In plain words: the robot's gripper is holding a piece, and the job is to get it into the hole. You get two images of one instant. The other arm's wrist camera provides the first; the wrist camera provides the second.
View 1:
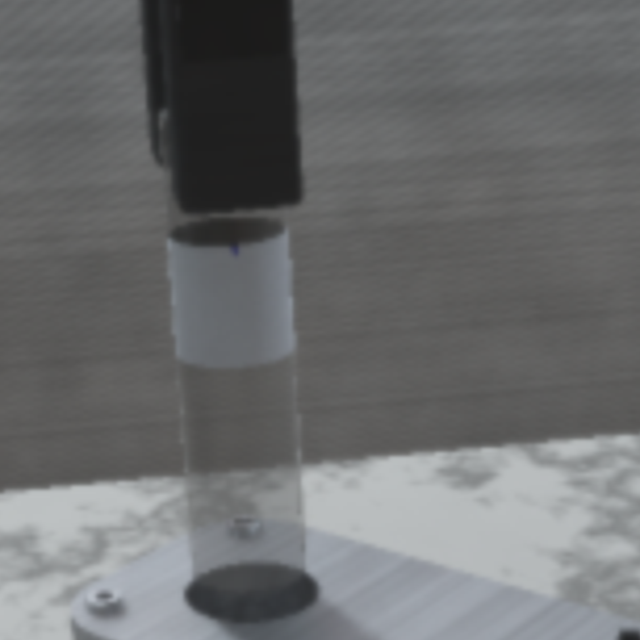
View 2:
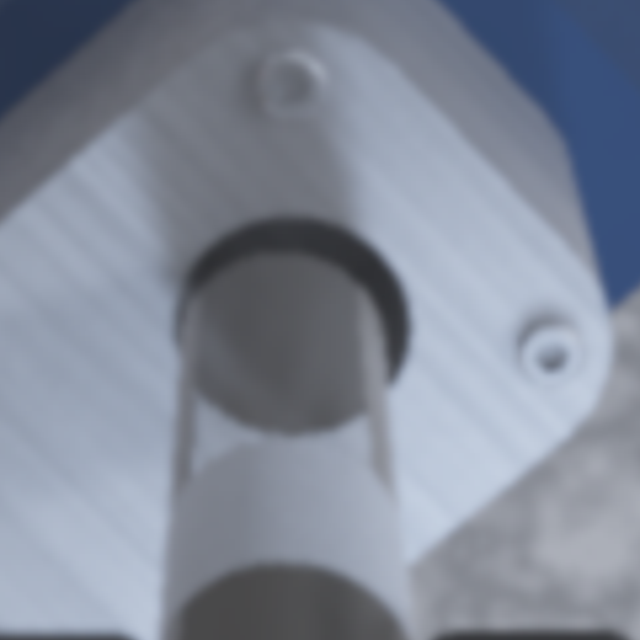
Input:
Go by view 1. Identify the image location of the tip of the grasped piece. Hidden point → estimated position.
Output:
[249, 574]
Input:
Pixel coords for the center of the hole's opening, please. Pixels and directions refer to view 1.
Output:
[251, 591]
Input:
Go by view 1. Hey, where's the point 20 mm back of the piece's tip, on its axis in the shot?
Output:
[239, 409]
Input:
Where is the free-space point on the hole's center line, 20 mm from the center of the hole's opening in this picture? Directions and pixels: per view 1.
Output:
[241, 428]
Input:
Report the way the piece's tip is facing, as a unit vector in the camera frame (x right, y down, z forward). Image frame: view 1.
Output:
[0.07, 0.97, 0.24]
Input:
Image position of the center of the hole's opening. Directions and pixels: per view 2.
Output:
[292, 327]
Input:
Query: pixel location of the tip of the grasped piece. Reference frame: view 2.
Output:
[281, 340]
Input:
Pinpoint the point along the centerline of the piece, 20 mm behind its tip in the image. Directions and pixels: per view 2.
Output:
[283, 486]
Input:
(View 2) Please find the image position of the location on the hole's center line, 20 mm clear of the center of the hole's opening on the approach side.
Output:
[289, 469]
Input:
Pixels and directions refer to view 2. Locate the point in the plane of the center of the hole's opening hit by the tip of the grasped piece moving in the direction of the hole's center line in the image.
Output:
[282, 324]
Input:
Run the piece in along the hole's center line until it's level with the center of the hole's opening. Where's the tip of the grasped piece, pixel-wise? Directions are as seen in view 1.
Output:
[251, 594]
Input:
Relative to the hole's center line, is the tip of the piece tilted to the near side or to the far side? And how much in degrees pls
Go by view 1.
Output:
1° to the near side
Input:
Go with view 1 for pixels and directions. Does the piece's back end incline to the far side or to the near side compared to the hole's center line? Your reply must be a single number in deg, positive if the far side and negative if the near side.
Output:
1
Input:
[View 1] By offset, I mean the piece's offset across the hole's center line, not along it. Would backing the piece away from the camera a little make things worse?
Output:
No
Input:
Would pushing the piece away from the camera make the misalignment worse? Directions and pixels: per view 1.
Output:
No
